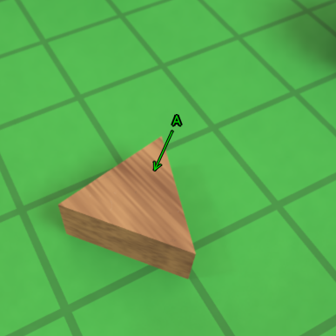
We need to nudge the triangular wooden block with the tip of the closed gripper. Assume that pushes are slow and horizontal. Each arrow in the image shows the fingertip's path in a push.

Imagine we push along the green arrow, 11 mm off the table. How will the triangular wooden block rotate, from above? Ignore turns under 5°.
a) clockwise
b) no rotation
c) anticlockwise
b
